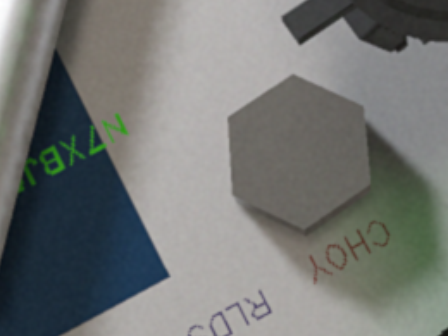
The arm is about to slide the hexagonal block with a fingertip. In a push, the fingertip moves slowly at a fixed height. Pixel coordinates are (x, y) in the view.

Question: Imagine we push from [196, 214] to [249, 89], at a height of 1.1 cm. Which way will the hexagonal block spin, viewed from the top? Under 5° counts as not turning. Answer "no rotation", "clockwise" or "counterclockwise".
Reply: clockwise
